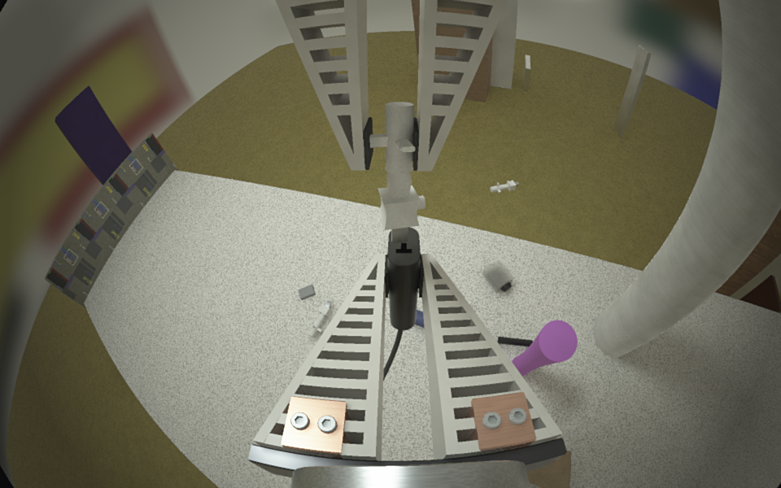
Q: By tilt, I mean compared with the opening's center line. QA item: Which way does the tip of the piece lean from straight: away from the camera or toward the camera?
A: The tip leans 2° toward the camera.
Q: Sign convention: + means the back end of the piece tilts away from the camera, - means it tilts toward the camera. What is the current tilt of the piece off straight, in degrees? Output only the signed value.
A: +2
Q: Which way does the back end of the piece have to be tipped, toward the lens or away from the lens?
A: Toward the lens
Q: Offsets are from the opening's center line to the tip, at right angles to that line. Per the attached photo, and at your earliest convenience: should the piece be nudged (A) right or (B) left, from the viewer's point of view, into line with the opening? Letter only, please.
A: A
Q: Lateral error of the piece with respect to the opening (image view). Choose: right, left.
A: Left
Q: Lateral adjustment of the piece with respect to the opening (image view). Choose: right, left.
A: Right
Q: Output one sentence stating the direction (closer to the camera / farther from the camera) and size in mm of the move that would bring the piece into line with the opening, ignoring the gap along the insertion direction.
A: Move it 2.1 mm farther from the camera.
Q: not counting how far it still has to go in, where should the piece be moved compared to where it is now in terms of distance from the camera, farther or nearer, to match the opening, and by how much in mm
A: farther, 2.1 mm
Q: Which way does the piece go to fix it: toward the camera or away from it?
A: Away from the camera, 2.1 mm.
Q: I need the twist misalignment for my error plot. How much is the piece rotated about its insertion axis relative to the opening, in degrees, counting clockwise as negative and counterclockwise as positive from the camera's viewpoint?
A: 14°
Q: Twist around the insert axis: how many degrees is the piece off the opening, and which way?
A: 14°, counterclockwise
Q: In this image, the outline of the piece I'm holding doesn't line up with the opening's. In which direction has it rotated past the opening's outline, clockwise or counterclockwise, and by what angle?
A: Counterclockwise, 14°.
